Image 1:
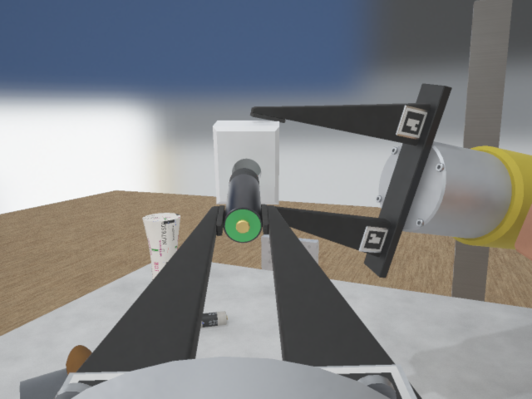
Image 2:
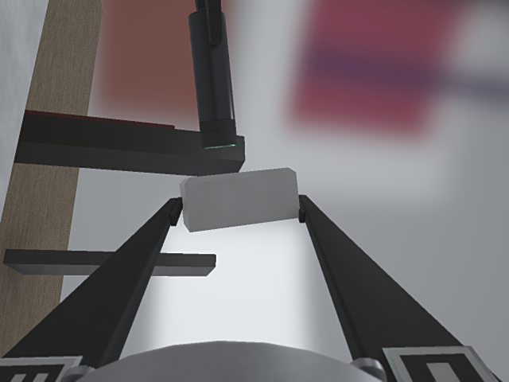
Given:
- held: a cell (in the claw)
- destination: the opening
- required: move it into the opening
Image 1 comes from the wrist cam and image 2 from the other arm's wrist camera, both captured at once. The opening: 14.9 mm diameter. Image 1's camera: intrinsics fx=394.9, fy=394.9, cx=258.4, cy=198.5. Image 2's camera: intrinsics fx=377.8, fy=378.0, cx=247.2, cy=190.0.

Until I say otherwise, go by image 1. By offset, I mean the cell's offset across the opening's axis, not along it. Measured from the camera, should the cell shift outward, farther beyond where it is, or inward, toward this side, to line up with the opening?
Inward

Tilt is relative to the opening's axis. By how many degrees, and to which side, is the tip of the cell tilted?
4° to the left

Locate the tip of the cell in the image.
(244, 182)

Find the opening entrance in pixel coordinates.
(246, 172)

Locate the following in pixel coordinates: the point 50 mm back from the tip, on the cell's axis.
(242, 225)

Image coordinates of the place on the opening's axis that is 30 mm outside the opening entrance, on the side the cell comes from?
(241, 192)

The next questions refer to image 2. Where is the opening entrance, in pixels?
(226, 174)

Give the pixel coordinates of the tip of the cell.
(219, 146)

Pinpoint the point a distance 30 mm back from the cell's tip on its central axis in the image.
(211, 69)

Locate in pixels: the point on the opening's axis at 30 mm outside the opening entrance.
(218, 98)

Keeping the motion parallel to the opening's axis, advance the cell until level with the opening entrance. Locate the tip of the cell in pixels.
(222, 174)

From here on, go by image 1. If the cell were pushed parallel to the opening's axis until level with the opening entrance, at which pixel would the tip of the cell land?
(246, 175)

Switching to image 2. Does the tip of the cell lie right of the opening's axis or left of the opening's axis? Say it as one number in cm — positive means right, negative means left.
-0.14

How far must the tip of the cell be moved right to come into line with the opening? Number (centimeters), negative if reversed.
0.14
